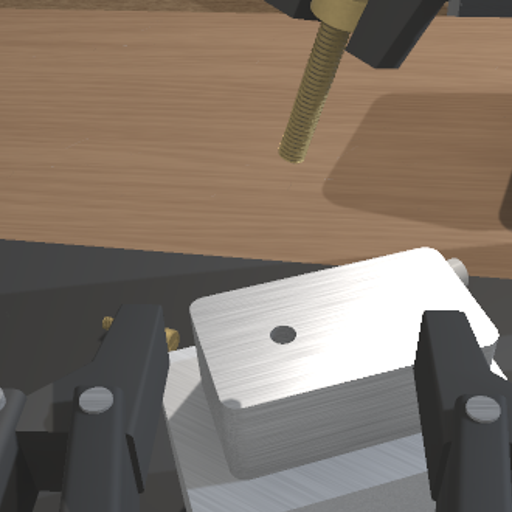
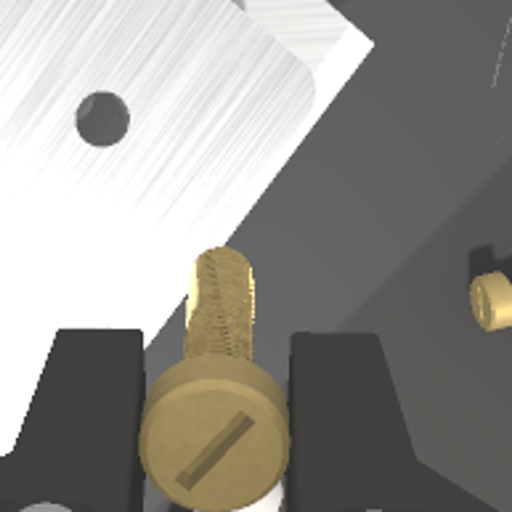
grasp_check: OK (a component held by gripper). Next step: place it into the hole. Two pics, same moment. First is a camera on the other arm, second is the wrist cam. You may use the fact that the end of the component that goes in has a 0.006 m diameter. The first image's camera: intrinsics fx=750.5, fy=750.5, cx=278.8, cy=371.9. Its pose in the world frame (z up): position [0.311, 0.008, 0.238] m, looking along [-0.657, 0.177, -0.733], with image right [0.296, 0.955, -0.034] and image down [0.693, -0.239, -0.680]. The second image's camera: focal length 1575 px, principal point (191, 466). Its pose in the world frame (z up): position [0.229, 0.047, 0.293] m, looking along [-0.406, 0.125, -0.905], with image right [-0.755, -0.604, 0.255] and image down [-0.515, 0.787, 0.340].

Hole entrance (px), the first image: (283, 334)
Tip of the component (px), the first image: (291, 155)
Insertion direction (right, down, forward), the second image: [-0.26, -0.34, 0.91]
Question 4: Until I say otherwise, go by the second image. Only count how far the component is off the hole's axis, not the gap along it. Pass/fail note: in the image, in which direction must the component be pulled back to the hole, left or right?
Left
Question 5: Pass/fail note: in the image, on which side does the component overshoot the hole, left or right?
Right
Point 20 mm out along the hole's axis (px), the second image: (140, 145)
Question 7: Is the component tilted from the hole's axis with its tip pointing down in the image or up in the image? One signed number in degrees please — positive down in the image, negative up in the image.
-8
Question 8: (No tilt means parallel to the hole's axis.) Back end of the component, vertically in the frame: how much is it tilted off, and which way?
8°, down
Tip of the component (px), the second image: (221, 274)
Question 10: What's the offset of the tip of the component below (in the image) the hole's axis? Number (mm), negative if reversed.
+8
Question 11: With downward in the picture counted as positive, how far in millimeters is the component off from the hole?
+8 mm
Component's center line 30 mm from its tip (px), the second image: (215, 418)
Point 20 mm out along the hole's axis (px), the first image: (280, 271)
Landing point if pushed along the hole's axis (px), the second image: (119, 189)
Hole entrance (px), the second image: (102, 119)
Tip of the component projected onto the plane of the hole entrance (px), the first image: (295, 312)
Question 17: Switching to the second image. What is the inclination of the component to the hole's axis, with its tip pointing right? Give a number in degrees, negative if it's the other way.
+16
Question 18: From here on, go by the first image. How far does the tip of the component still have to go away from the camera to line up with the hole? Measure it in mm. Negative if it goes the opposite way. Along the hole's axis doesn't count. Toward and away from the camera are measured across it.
-8
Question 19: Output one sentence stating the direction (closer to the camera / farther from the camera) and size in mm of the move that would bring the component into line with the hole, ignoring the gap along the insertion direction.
Move it 8 mm closer to the camera.
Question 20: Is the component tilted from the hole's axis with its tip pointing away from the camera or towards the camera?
Away
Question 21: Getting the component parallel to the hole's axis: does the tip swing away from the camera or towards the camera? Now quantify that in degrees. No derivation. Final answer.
Towards, 3°
